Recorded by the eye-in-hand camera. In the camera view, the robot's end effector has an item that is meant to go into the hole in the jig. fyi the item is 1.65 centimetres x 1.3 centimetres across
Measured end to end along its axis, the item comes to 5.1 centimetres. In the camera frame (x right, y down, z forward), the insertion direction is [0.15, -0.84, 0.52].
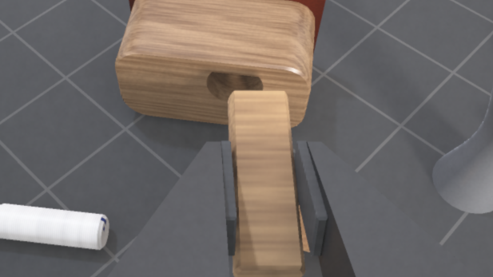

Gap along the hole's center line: 13 mm
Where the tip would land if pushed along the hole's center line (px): (262, 64)
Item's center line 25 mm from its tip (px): (262, 177)
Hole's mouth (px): (234, 85)

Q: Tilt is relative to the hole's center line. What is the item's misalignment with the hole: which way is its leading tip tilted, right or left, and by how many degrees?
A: Left, 9 degrees

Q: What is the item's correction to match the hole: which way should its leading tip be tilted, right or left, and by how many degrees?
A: Right, 9 degrees

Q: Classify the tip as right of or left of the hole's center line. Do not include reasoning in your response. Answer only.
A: Right

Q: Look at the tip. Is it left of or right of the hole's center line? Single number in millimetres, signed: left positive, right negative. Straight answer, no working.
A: -7

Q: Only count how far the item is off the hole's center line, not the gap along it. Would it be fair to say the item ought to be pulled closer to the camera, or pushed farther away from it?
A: pushed
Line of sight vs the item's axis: 52°
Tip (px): (257, 99)
